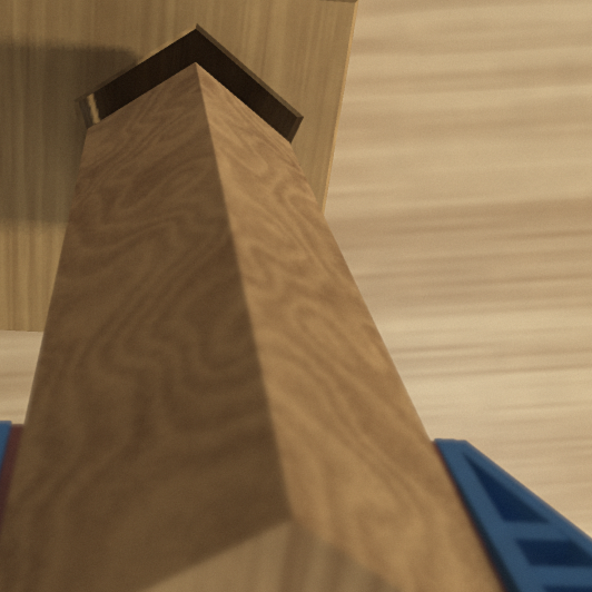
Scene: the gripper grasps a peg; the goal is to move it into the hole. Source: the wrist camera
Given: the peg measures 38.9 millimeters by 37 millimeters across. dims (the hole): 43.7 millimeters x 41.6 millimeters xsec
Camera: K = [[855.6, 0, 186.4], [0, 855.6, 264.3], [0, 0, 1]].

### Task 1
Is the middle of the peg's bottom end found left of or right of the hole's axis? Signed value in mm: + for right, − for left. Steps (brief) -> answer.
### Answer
Tip at [186, 166], hole at [186, 145]
Gap along the axis ≈ 7.2 mm
Pushed straight in, it lands at [185, 154]
Its miss has a component of 2.2 px left
Scale that way ≈ 4.94 px/mm
Offset = 2.2 / 4.94 = 0.4 mm
=> -0.4

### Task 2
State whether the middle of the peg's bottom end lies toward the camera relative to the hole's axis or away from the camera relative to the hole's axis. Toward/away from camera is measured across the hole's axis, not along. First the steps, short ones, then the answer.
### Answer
Tip at [186, 166], hole at [186, 145]
Gap along the axis ≈ 7.2 mm
Pushed straight in, it lands at [185, 154]
Its miss has a component of 9.2 px away from the camera
Scale that way ≈ 4.72 px/mm
Offset = 9.2 / 4.72 = 1.9 mm
=> away

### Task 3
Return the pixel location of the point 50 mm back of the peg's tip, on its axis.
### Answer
[200, 284]

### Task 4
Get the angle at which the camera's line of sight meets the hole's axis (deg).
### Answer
18 degrees

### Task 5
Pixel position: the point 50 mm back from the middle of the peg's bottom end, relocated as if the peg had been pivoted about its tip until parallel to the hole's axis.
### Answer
[200, 284]
